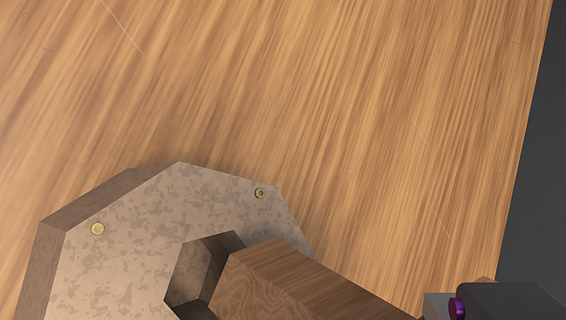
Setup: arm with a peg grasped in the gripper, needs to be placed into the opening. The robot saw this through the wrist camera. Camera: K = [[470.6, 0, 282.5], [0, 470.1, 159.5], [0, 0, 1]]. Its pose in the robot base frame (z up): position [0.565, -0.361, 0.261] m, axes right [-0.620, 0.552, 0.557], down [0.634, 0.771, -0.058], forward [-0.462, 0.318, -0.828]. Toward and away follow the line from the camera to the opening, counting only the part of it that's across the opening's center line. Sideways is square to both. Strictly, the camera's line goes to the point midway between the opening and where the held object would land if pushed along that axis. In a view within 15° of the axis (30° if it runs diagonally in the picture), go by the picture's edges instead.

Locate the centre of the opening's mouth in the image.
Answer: (216, 283)

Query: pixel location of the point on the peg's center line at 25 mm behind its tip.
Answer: (293, 315)

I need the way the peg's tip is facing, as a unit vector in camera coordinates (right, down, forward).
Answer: [-0.64, -0.23, 0.74]

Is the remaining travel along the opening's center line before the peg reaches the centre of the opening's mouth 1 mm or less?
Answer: no

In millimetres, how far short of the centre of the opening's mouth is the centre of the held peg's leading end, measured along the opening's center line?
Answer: 22 mm

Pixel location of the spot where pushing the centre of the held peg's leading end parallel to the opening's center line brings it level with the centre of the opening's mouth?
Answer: (226, 276)

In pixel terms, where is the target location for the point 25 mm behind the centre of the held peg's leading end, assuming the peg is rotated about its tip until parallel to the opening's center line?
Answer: (288, 296)

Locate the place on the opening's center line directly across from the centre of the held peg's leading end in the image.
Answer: (241, 292)

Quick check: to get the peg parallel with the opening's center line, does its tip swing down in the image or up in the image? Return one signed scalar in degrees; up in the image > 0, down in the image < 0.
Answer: -13

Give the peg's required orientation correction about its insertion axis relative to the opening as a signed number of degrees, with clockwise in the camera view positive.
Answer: 2°

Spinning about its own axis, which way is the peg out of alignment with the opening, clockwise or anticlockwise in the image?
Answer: It's out anticlockwise.

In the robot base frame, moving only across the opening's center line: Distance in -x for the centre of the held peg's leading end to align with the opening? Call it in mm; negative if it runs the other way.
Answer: -5

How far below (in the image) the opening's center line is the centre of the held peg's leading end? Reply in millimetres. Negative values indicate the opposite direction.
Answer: -4

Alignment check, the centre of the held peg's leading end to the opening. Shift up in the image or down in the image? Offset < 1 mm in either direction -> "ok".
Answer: down

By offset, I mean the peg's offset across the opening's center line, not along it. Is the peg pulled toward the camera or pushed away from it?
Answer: pushed

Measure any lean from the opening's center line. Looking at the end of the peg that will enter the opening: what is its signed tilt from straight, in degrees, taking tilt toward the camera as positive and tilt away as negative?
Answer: 13°

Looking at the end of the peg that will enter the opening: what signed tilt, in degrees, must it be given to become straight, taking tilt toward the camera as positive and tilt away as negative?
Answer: -13°

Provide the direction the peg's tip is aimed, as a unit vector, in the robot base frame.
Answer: [-0.09, -0.30, -0.95]

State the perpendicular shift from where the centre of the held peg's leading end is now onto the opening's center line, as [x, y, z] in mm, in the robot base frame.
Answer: [5.0, -1.3, 0.0]

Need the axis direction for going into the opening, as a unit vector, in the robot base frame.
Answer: [0.00, 0.00, -1.00]

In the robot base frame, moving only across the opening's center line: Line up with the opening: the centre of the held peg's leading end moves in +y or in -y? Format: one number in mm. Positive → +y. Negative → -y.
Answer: -1

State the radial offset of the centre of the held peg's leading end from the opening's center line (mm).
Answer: 5 mm
